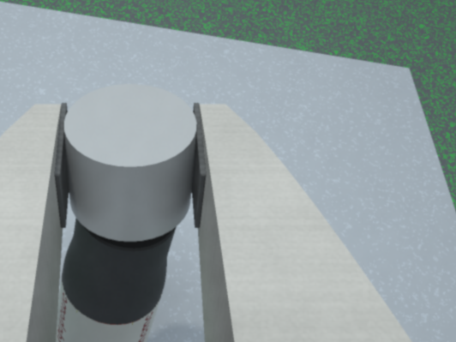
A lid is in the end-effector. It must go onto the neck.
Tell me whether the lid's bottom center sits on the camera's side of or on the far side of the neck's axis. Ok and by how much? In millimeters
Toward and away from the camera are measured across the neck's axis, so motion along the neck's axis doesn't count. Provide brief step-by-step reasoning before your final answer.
Bottom at (130,196), neck at (128,207)
Gap along the axis ≈ 5.2 mm
Pushed straight on, it lands at (127,210)
Its miss has a component of 2.8 px towards the camera
Scale that way ≈ 3.26 px/mm
Offset = 2.8 / 3.26 = 0.9 mm
Final answer: camera's side, 0.9 mm

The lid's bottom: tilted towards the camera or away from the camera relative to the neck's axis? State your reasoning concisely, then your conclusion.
If it were straight, the lid would be seen about 40° from end-on
It's seen about 45° from end-on
Its top leans 45 - 40 = 5° away from the camera, so its bottom points towards the camera
Final answer: towards

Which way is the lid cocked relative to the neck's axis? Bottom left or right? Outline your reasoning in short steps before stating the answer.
Bottom at (130,196)
20 mm back along its center line: (130,130)
If it were straight, that would be at (143,137)
The difference has a component of 14.4 px left
At about 4.68 px/mm, that's 14.4 / 4.68 = 3.1 mm
Its top leans asin(3.1 / 20) = 9° that way, so its bottom points right
Final answer: right

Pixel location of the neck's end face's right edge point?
(176,218)

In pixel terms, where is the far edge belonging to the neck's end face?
(136,172)

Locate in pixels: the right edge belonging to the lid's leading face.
(190,203)

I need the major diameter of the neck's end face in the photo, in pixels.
97 px

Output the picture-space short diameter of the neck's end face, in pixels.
75 px

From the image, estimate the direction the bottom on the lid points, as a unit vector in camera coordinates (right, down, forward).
[0.00, 0.77, 0.64]

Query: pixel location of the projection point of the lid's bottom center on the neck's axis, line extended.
(131,194)
